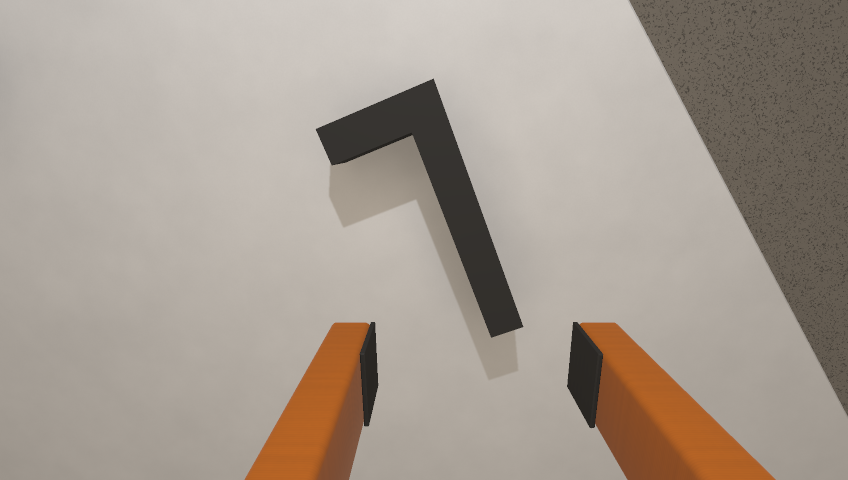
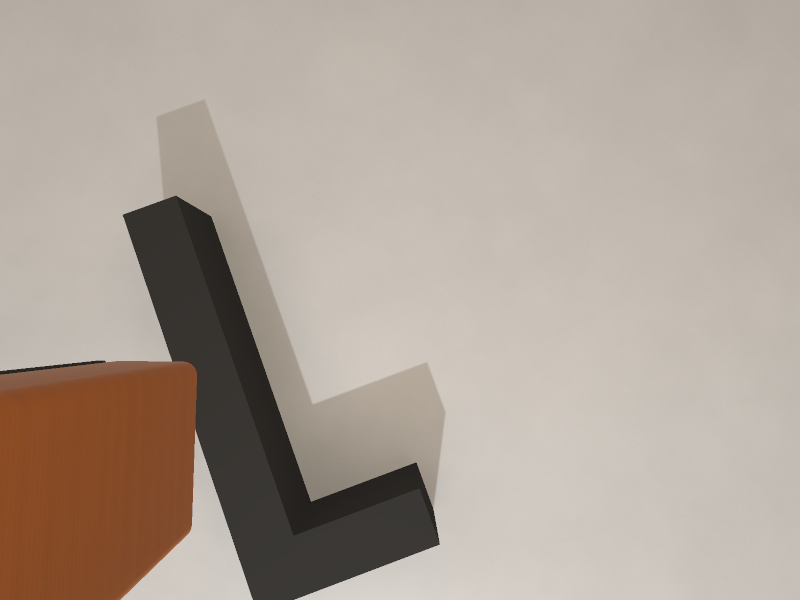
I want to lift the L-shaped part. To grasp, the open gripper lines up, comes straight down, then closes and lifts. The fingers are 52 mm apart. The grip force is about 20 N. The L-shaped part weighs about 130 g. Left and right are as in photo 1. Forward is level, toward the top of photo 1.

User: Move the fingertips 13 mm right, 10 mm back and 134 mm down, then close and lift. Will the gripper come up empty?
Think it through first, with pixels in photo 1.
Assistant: Open fingertips: (430, 252) and (514, 251)
Their height above the table: 24 mm
Way in: clear.
The fingers overlap it by 10 mm from their tips.
Width at the pads: 28 mm
Once gripped, the pads press on it head-on.
Weight: about 130 g
Center of mass: (440, 194), 41 mm horizontally from the middle of where it's gripped
The pads can hold that.
Answer: No

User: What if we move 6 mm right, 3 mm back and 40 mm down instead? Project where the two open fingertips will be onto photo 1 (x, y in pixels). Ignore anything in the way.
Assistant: (409, 304) and (547, 304)

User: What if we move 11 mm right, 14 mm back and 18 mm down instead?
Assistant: (420, 363) and (580, 364)

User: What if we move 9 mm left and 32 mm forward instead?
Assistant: (338, 240) and (546, 238)

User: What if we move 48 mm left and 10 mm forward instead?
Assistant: (198, 318) and (391, 317)

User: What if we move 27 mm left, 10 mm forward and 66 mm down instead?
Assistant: (338, 250) and (456, 249)

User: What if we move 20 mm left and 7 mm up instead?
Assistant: (295, 367) and (498, 367)

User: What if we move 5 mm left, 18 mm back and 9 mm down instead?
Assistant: (366, 388) and (536, 389)

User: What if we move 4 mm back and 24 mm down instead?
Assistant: (388, 326) and (542, 326)
